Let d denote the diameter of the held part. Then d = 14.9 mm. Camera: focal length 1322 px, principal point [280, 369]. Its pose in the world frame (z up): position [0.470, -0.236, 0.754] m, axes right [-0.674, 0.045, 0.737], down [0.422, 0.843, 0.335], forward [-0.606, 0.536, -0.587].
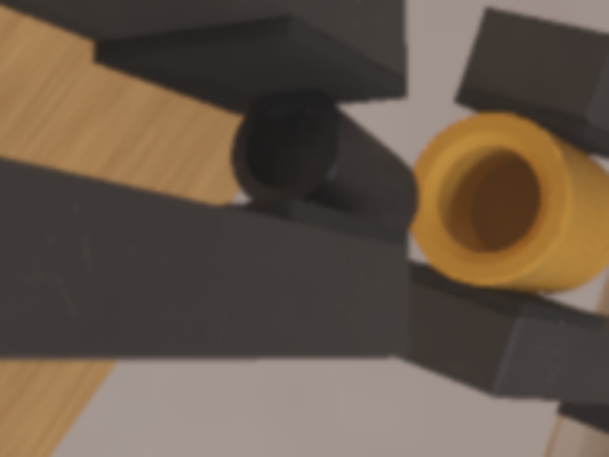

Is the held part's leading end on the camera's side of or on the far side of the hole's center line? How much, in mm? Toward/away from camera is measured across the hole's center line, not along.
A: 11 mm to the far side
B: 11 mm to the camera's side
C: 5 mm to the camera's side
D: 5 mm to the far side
D
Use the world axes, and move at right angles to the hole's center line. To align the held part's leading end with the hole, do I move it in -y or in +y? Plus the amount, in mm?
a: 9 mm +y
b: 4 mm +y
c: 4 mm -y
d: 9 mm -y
c
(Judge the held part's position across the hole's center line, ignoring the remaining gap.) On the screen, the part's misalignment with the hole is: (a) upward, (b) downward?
(b) downward
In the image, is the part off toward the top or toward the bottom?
Bottom
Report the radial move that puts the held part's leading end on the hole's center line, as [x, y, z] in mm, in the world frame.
[-3.6, -4.3, 4.8]
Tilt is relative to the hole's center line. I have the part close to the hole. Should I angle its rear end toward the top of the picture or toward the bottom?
Bottom
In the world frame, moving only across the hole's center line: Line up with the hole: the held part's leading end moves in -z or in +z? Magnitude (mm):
+z, 5 mm
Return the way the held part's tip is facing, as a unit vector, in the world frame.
[-0.77, 0.62, -0.14]
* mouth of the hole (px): [484, 198]
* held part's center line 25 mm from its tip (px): [285, 146]
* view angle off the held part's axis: 28 degrees
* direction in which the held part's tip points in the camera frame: [0.44, 0.15, 0.88]
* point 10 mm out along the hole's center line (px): [463, 190]
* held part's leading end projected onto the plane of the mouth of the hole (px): [444, 223]
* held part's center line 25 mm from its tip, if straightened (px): [283, 180]
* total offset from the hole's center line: 7 mm
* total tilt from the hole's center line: 9 degrees
